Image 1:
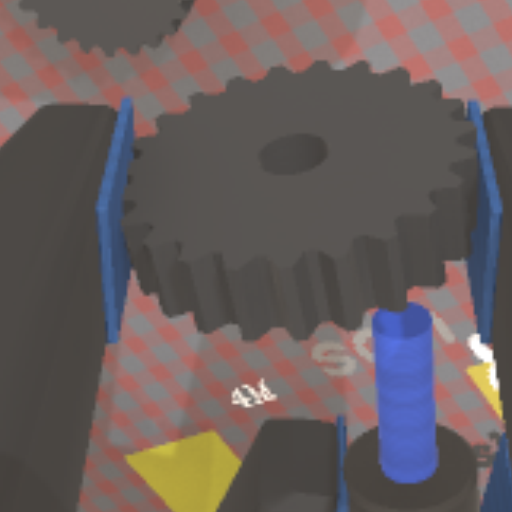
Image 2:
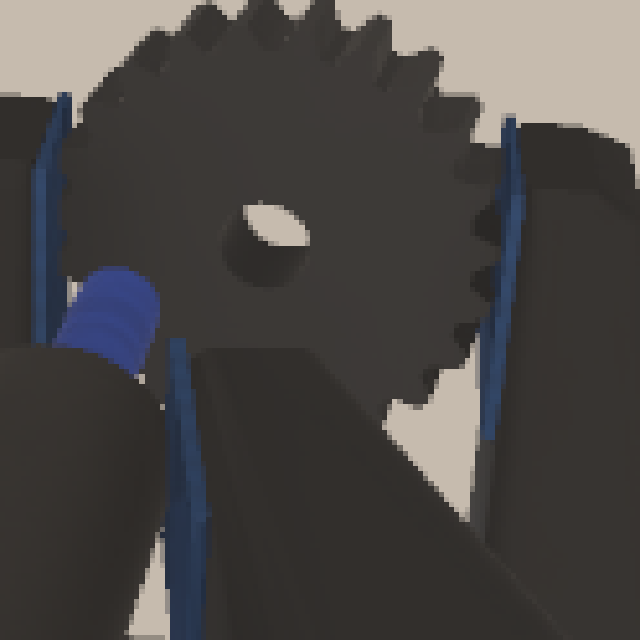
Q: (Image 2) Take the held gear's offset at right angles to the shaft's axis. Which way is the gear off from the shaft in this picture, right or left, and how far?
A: Right, 7.4 mm
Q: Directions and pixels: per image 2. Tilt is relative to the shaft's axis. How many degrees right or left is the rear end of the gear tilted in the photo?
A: 5° right.
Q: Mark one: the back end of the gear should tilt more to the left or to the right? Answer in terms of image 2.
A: left
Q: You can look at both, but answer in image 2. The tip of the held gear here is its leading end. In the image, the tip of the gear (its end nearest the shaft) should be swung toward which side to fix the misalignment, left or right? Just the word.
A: right
